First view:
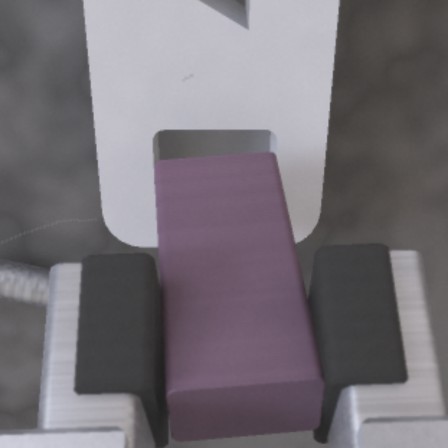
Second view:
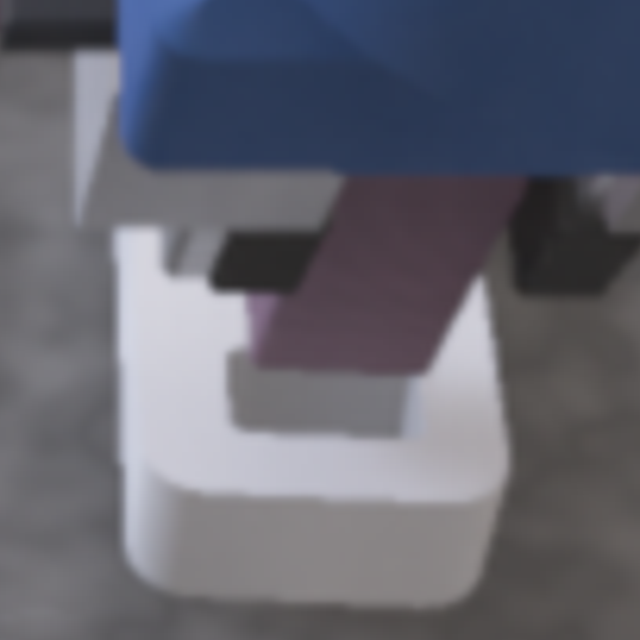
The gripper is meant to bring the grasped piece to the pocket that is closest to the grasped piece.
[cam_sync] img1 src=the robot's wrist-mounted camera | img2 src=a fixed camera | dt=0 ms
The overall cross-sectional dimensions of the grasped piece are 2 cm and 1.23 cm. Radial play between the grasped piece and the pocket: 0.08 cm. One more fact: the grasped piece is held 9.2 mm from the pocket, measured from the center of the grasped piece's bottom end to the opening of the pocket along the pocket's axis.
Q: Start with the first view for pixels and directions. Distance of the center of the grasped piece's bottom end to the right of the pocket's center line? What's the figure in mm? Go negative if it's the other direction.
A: 0.1

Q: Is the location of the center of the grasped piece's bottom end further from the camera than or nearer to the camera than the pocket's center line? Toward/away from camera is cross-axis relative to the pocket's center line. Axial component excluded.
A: nearer

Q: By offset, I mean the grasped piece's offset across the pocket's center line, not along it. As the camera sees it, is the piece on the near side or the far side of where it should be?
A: the near side

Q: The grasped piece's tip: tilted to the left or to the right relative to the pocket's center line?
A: left

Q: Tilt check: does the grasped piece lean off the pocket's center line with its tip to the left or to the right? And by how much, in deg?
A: 4 degrees left

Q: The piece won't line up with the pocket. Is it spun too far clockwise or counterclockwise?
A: It's spun 2° too far counterclockwise.

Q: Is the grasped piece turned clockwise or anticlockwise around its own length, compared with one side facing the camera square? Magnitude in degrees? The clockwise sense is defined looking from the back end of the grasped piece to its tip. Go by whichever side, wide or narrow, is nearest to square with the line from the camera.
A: 4 degrees clockwise

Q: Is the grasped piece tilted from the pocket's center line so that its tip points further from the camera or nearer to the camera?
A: nearer

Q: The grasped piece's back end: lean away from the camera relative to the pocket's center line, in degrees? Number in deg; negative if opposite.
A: 14
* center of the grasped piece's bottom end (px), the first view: (216, 184)
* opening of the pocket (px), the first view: (214, 167)
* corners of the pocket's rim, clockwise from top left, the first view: (151, 129), (277, 129), (274, 202), (155, 203)
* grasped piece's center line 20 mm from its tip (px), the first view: (227, 271)
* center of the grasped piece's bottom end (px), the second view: (336, 327)
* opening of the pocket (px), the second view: (324, 392)
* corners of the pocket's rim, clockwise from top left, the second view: (224, 345), (416, 353), (427, 440), (229, 432)
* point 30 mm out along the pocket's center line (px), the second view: (365, 189)
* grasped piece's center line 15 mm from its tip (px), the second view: (370, 252)
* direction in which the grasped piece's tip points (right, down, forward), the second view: [-0.02, 0.46, 0.89]
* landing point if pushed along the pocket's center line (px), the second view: (324, 386)
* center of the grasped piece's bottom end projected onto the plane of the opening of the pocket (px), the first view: (215, 161)
